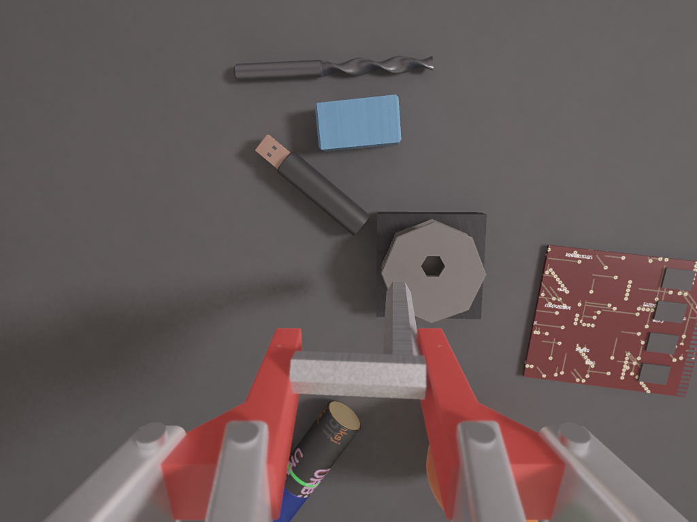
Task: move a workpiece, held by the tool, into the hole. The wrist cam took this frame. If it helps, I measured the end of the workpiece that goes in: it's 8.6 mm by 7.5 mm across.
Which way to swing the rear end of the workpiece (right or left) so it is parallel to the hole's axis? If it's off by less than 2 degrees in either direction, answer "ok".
ok
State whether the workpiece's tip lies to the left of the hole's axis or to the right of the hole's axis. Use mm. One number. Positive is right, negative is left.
-13.3
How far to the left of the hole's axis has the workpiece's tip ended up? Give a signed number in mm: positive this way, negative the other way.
13.3
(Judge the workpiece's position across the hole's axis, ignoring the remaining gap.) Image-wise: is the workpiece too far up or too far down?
Too far down
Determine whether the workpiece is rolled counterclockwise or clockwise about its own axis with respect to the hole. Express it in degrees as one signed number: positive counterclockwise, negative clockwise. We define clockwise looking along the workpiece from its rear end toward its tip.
0
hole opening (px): [433, 266]
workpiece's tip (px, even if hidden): [398, 291]
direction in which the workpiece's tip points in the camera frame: [0.09, -0.19, 0.98]
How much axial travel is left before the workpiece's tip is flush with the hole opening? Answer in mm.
Hard to tell from nearly end-on: roughly 3 to 20 mm. A side view would help.
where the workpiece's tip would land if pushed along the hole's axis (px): [397, 282]
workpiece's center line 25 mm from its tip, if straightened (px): [401, 314]
